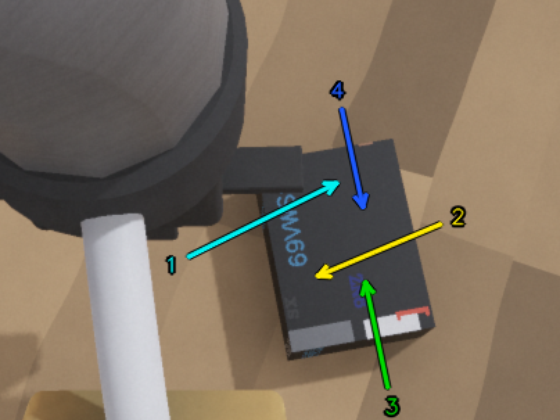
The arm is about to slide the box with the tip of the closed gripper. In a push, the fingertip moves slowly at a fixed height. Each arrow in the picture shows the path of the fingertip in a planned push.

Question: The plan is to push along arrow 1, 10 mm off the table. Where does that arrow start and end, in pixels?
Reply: From (188, 256) to (336, 183)

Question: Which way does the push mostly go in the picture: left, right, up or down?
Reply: right

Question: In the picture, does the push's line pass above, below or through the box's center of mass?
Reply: Above it

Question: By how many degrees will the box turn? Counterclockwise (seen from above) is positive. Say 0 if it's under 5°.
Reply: -47
